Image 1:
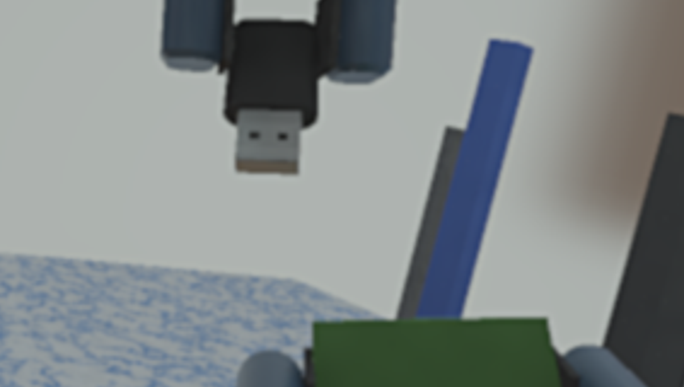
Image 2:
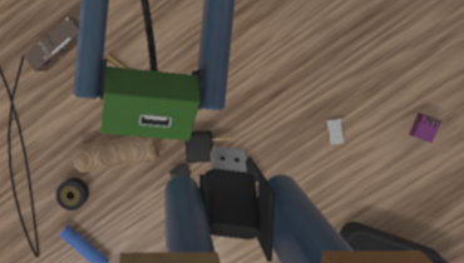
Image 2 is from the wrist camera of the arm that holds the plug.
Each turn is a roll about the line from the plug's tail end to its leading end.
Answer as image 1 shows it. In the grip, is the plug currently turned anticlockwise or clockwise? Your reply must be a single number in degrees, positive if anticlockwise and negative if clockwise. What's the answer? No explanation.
8
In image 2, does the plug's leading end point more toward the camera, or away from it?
Away
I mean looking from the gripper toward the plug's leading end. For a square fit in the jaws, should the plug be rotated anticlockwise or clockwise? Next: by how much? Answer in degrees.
Anticlockwise, 8°
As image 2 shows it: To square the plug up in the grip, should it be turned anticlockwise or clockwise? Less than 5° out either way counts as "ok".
Anticlockwise
